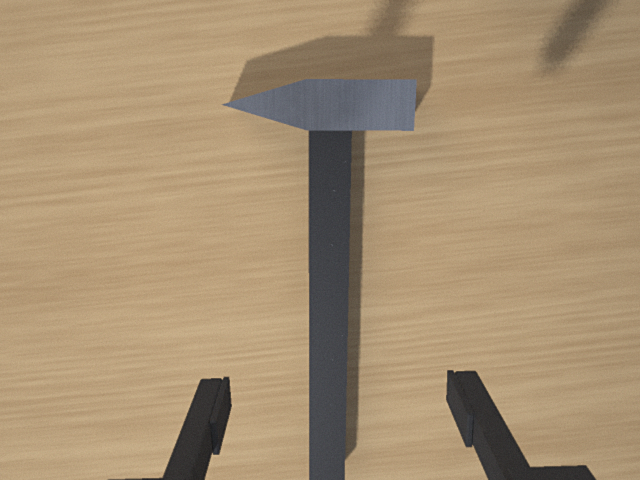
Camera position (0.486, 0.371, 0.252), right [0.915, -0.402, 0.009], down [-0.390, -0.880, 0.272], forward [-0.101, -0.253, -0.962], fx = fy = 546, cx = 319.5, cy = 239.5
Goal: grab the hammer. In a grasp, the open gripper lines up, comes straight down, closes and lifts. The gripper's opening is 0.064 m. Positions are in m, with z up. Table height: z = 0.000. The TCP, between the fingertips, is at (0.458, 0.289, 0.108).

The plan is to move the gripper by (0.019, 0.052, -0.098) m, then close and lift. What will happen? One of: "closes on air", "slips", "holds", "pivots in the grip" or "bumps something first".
holds

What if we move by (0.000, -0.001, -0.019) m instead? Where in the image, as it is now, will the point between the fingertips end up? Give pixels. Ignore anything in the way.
(337, 360)

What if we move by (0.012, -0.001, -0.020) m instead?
(371, 344)

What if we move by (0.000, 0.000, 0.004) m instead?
(339, 395)

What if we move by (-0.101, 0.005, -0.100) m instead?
(136, 345)
